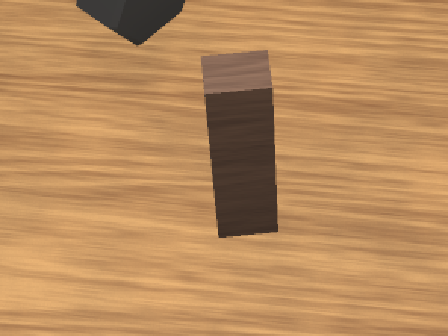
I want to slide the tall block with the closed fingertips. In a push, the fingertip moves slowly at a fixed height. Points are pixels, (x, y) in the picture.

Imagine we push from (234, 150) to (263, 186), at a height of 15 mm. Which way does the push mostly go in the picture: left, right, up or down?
down

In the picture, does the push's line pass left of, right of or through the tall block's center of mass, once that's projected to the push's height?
Right of it

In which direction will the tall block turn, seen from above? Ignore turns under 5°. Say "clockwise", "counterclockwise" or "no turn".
clockwise
